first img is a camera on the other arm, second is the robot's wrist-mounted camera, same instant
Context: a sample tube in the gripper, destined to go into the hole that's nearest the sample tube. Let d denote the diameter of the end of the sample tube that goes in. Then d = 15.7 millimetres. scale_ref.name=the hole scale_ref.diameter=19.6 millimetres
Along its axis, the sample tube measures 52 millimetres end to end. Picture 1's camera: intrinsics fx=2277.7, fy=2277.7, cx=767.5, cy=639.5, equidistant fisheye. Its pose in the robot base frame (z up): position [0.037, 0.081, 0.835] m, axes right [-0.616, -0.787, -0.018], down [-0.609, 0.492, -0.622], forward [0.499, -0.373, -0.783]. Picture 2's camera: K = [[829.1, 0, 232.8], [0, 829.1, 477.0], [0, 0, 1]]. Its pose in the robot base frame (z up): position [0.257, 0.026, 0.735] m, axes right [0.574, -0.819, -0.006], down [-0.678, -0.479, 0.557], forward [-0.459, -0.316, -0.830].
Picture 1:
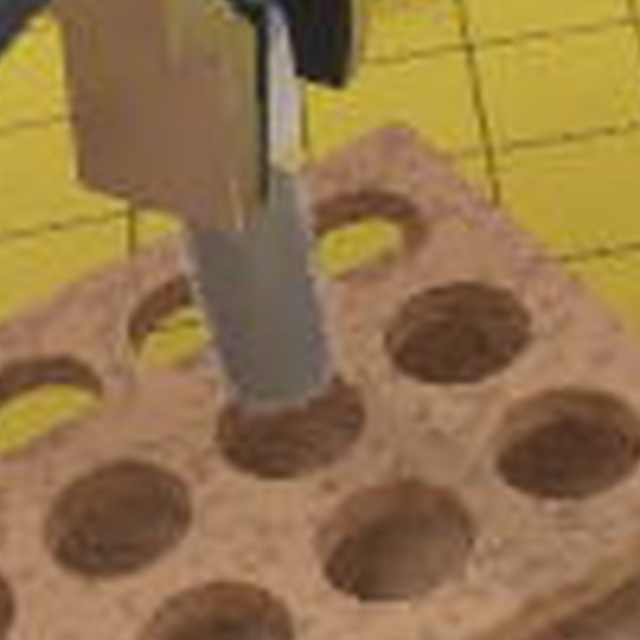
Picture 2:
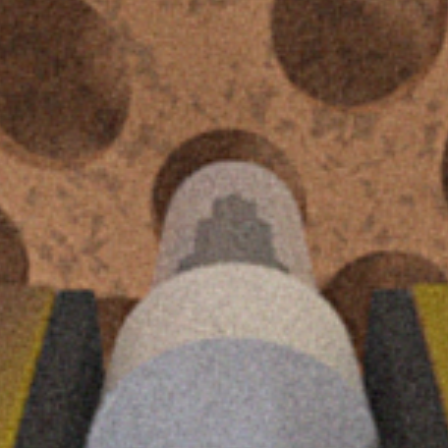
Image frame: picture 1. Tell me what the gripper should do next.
It's lined up and straight, so push it straight in.
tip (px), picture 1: (279, 373)
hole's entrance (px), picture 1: (290, 422)
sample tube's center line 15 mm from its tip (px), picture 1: (257, 284)
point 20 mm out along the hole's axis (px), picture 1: (262, 308)
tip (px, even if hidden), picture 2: (233, 229)
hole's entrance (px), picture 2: (228, 211)
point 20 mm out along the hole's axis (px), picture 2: (225, 267)
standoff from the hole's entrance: 0.8 cm
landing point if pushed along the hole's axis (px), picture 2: (233, 209)
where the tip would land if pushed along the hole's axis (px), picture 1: (290, 418)
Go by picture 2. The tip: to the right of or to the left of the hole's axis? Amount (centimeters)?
0.1 cm right
